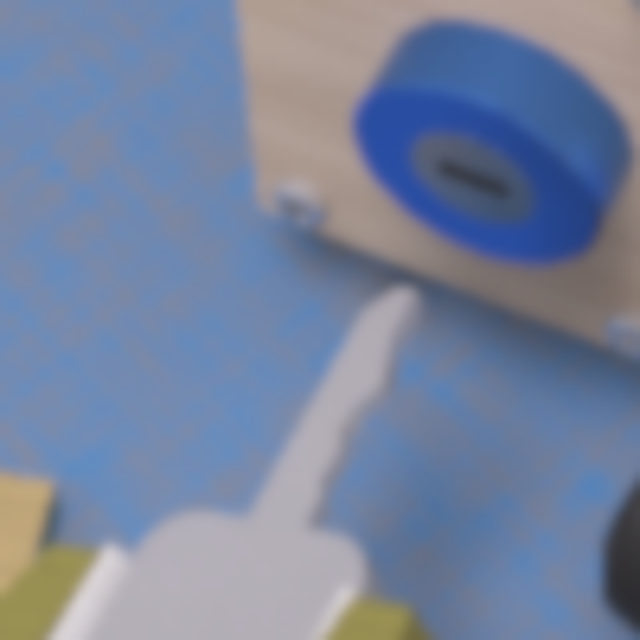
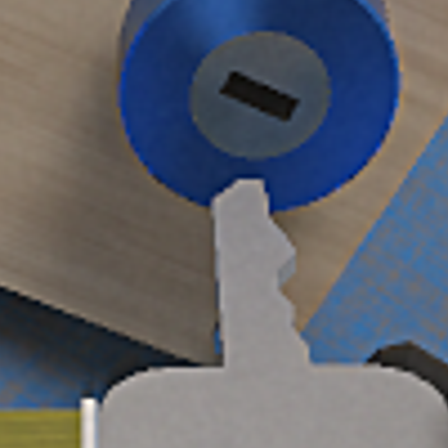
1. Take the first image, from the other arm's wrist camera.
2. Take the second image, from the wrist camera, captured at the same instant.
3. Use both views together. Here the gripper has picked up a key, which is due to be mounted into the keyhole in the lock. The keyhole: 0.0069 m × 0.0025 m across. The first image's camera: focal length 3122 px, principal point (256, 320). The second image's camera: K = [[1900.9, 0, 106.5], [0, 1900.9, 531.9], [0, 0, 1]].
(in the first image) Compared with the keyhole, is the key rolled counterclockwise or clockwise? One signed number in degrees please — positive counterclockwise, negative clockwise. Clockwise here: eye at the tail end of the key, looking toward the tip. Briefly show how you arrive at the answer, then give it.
Across its tip, its midline runs from (402, 294) to (419, 296)
Matched to the keyhole, that would run from (401, 291) to (420, 299)
So it's rolled about 27° counterclockwise
Answer: 27
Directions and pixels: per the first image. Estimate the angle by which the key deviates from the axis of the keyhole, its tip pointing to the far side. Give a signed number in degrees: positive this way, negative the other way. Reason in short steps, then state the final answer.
Tip at (410, 295)
30 mm back along its center line: (258, 570)
If it were straight, that would be at (256, 565)
The difference has a component of 3.8 px to the far side
At about 4.48 px/mm, that's 3.8 / 4.48 = 0.8 mm
Its tail end leans asin(0.8 / 30) = 2° that way, so its tip points to the near side
Answer: -2
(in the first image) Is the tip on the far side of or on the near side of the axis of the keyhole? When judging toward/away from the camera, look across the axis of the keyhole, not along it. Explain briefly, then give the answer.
The first image: tip at (410, 295), keyhole at (473, 178)
The second image: tip at (249, 190), keyhole at (259, 96)
Let g be the gap along the axis, d the offset away from the first image's camera, and s the offset to the right in the first image
s ≈ 0.4 mm
In the first image it looks 11.8 mm out along the axis: 0.86 g + 0.51 d = 11.8
In the second image it looks -2.0 mm across the axis (right is positive): -0.8 d + 0.61 s = -2.0
Solving: g = 12.1 mm, d = 2.8 mm
Answer: Far side
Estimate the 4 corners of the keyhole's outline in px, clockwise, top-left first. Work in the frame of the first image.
(438, 157), (507, 184), (507, 199), (438, 173)
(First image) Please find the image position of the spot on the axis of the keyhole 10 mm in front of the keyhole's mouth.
(424, 263)
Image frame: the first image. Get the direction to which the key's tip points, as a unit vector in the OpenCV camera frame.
[0.45, -0.79, 0.42]
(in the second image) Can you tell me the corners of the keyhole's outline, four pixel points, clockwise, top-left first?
(232, 69), (300, 100), (286, 122), (218, 92)
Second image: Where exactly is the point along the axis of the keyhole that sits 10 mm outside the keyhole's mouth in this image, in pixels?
(268, 154)
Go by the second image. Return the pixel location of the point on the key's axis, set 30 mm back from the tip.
(271, 416)
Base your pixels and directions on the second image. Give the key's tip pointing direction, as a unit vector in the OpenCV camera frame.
[0.00, -0.68, 0.73]
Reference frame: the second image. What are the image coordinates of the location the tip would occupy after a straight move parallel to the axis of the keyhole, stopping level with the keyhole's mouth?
(240, 119)
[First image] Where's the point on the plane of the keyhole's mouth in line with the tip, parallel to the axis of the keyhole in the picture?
(468, 194)
